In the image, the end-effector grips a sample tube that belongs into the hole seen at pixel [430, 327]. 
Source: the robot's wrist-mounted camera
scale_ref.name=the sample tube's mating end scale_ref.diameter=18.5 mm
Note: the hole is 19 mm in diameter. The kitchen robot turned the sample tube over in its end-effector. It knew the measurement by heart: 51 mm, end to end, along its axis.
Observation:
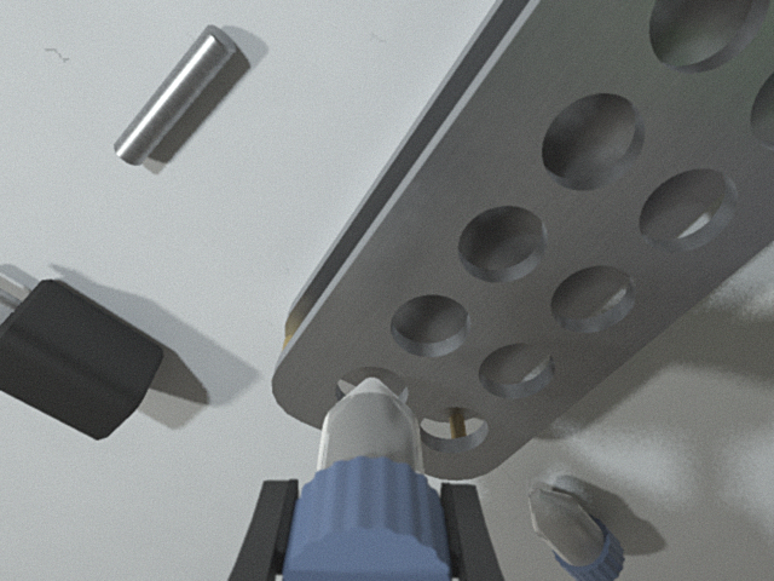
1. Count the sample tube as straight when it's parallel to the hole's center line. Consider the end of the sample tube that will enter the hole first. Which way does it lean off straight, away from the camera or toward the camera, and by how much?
Away from the camera, 13°
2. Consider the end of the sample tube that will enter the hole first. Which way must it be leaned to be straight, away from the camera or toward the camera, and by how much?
Toward the camera, 13°
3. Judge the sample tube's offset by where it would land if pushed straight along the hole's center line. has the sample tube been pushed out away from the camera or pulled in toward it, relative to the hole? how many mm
pushed out away from the camera, 2 mm
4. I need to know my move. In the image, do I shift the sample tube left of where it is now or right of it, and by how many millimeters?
Right of it, 14 mm
